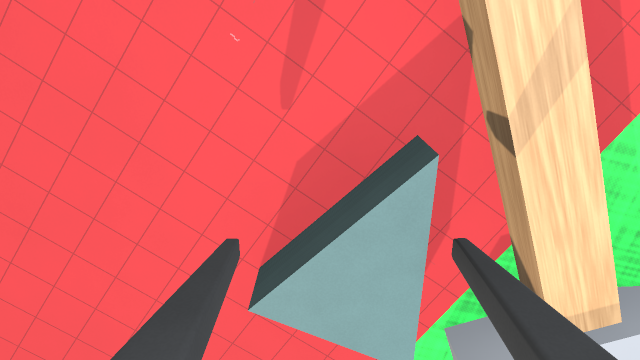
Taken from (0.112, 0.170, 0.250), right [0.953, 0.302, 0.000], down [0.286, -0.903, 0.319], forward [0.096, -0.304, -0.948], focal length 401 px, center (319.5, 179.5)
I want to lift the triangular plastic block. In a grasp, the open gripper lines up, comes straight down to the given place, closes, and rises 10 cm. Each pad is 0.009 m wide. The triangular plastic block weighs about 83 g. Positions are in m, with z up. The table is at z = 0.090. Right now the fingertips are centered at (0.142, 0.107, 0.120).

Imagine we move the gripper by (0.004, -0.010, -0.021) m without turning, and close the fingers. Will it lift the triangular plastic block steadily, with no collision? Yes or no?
Yes
